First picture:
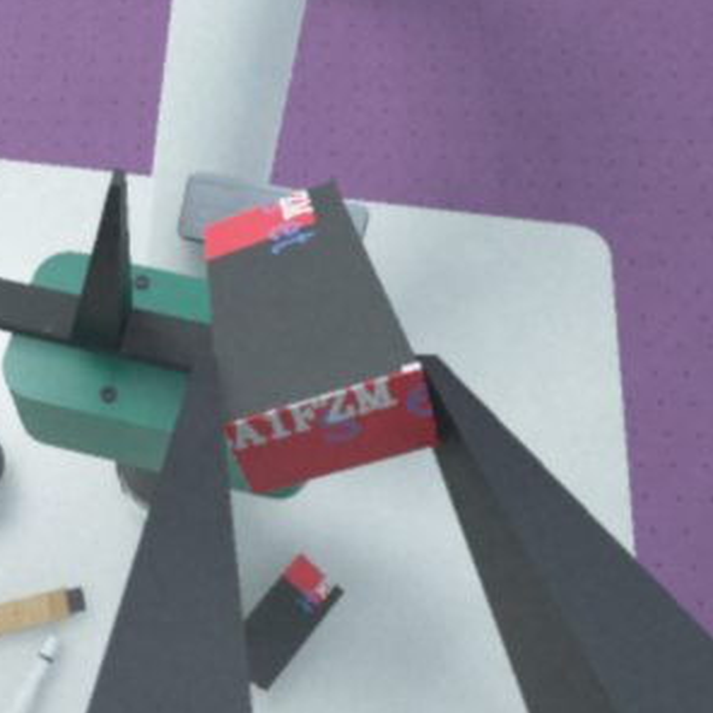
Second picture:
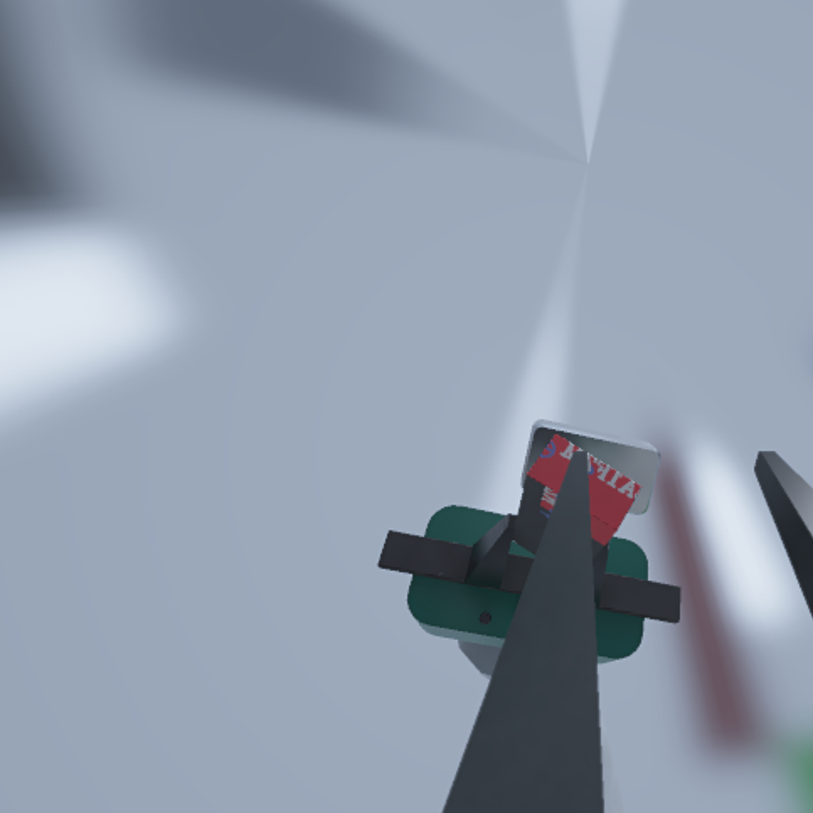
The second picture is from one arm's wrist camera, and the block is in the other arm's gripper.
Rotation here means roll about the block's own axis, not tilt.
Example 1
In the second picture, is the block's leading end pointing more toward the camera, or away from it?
toward
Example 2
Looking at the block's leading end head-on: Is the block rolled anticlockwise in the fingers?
no
